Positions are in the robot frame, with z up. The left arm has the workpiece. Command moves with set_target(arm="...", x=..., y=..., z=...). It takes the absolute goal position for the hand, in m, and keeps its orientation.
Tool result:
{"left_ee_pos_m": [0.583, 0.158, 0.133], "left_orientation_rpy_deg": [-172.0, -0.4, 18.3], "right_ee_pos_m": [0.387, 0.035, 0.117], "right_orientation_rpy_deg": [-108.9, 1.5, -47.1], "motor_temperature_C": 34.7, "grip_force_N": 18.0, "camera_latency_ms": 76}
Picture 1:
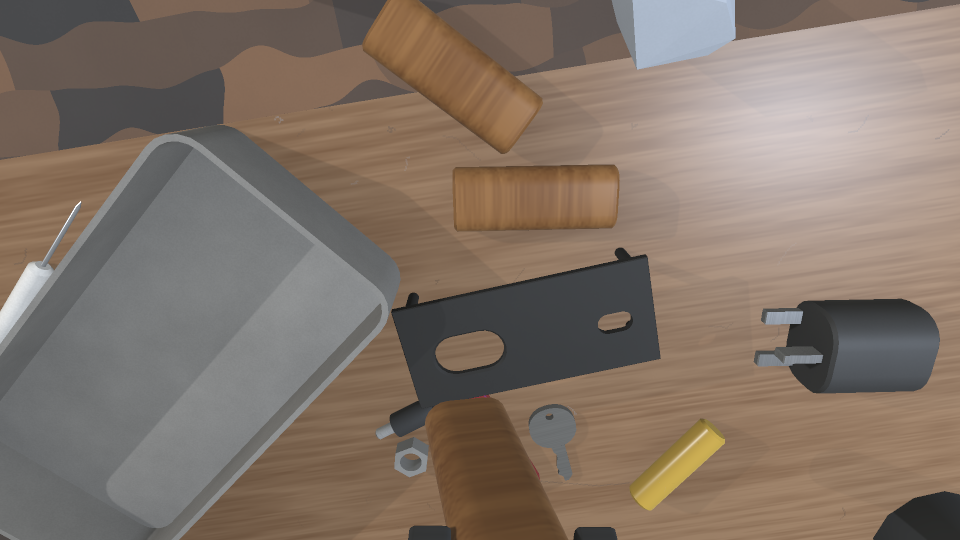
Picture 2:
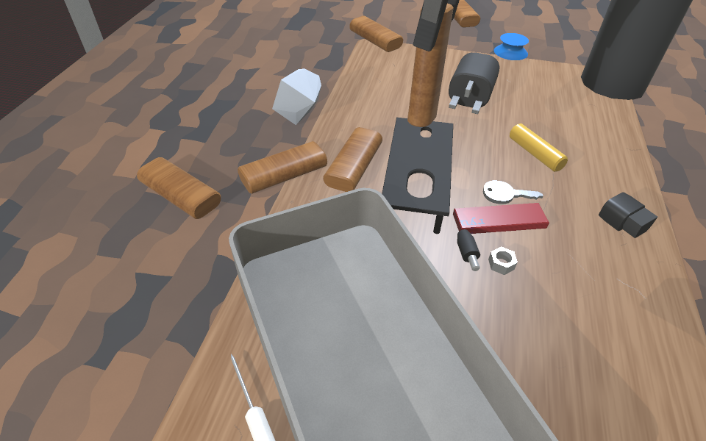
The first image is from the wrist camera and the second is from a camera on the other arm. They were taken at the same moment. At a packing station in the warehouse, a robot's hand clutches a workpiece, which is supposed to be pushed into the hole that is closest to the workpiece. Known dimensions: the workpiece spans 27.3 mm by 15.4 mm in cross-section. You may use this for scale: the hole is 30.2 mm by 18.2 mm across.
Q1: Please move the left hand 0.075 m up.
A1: set_target(arm="left", x=0.583, y=0.158, z=0.208)
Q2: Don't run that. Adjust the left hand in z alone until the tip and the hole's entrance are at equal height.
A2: set_target(arm="left", x=0.583, y=0.158, z=0.079)
